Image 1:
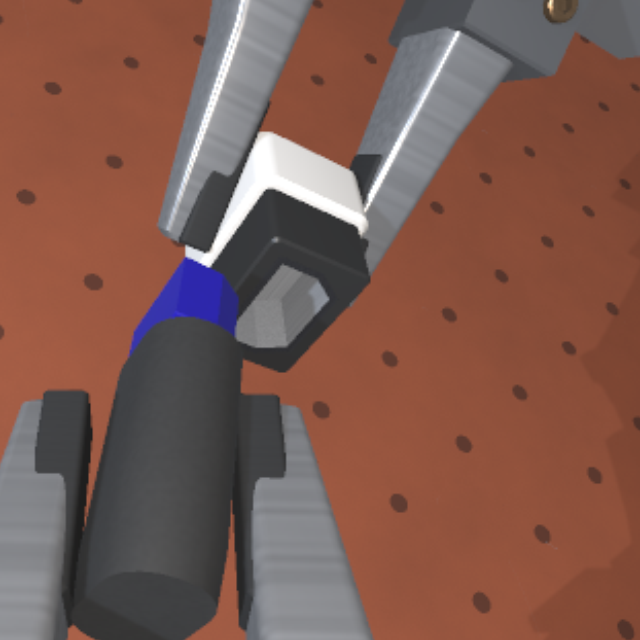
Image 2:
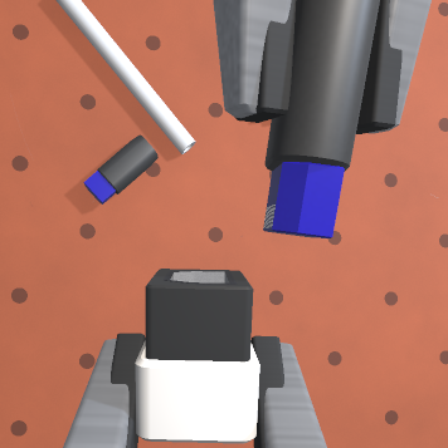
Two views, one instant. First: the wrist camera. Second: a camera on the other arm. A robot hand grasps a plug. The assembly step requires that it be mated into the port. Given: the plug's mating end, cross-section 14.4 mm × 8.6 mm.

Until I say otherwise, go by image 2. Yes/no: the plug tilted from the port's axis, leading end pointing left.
yes
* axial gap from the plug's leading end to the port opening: 7.2 mm
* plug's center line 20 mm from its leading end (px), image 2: (315, 103)
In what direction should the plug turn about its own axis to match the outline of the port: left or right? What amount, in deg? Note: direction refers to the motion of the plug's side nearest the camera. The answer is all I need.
0.1° left
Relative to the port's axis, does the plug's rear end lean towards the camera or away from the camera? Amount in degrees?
2.5° away
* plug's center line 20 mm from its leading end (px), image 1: (170, 430)
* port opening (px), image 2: (199, 276)
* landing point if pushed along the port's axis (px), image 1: (188, 271)
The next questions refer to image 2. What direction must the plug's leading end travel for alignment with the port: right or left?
left
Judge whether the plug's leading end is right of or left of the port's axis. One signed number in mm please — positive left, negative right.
-14.9
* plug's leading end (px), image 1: (189, 308)
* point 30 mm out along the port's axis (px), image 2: (203, 80)
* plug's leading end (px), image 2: (293, 234)
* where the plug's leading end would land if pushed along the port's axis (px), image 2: (290, 279)
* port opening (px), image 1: (280, 312)
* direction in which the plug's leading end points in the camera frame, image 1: [0.12, -0.72, 0.68]
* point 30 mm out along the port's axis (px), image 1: (303, 495)
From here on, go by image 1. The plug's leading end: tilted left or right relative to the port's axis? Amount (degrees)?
6.2° right
